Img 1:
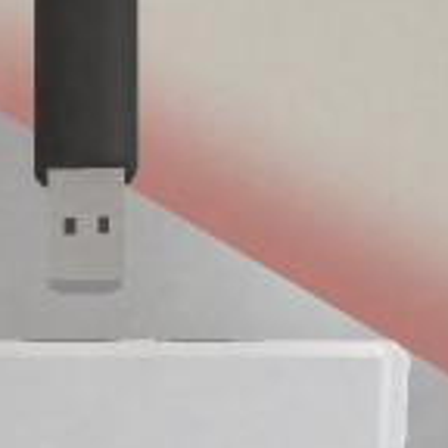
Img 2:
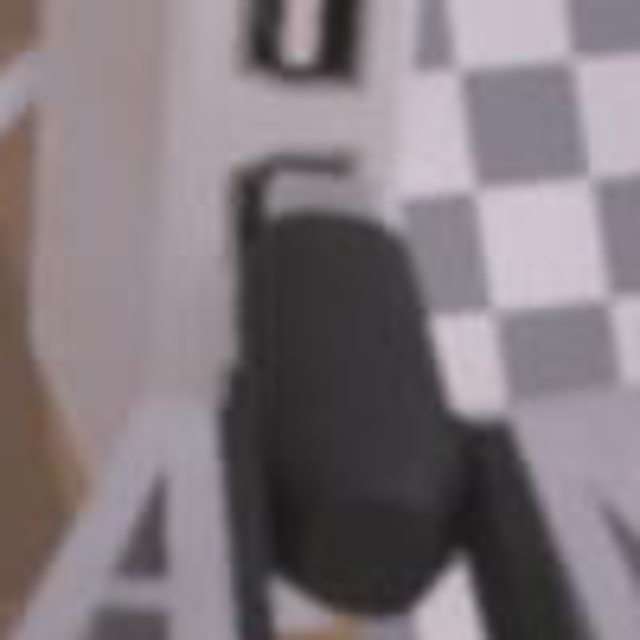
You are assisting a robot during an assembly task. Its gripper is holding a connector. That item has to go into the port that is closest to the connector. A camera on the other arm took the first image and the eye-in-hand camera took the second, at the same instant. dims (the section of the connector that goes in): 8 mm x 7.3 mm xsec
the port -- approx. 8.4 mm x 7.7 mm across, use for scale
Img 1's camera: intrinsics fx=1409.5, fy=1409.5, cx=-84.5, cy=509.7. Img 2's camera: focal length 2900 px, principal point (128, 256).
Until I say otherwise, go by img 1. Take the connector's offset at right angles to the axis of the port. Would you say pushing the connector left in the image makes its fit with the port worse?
No
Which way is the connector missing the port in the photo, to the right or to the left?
It's missing it to the right.
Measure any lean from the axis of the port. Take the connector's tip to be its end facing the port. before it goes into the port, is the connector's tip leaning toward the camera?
yes
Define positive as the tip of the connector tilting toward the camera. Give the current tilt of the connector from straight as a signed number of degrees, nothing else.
11
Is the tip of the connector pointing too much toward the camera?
Yes
